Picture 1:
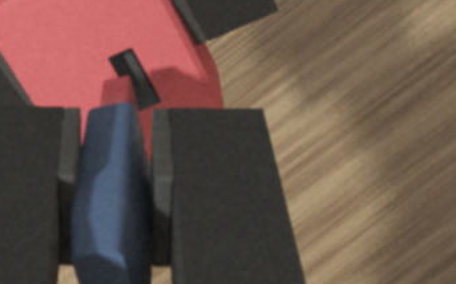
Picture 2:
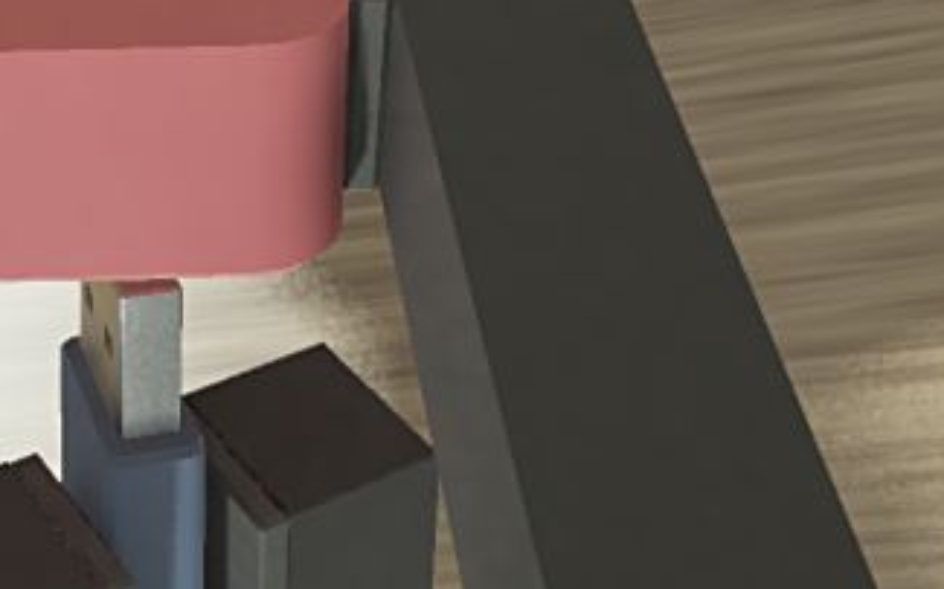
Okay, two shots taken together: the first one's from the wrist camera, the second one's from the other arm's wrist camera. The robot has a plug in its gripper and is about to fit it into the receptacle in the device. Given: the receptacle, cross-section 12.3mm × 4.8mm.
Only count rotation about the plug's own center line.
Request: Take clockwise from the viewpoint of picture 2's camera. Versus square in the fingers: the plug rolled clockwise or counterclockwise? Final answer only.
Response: clockwise
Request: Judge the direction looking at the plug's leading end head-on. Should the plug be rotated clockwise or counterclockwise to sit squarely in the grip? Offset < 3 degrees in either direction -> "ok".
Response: counterclockwise
